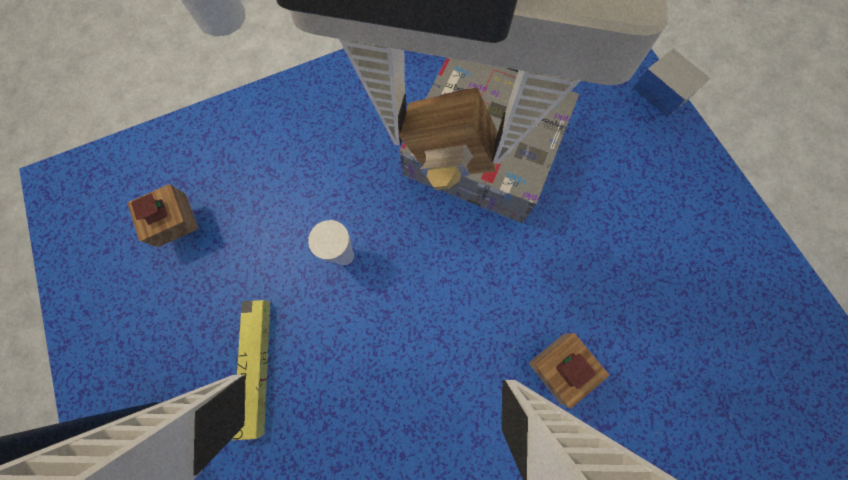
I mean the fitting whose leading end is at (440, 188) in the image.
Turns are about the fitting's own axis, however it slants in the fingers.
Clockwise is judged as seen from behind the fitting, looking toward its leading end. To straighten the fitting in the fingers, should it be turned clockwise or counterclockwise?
Counterclockwise
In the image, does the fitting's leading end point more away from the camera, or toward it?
Toward
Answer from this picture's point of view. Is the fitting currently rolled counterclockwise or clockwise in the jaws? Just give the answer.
Counterclockwise
